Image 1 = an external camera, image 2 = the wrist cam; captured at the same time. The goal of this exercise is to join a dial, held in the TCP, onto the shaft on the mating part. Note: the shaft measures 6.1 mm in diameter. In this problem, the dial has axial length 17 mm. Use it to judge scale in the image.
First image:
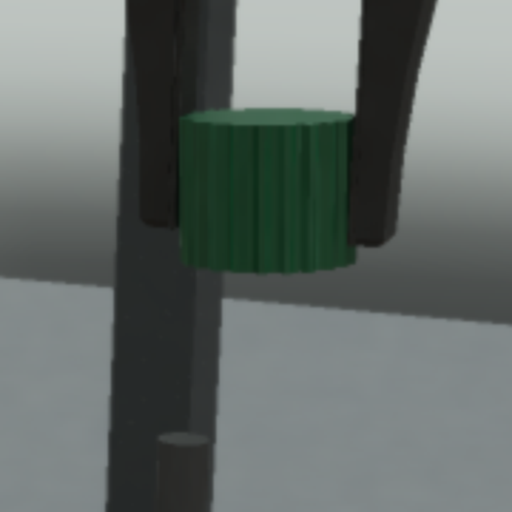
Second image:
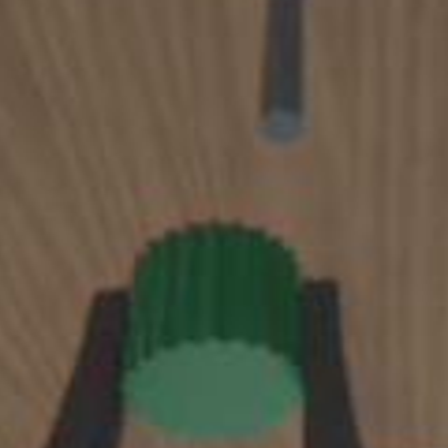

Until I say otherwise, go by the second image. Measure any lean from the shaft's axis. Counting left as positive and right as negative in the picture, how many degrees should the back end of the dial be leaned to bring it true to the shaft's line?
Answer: 3.3°
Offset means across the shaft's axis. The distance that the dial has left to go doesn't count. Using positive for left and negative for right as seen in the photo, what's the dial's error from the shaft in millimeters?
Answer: +7.1 mm
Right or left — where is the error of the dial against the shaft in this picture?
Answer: Left
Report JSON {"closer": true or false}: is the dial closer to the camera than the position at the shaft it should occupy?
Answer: {"closer": false}
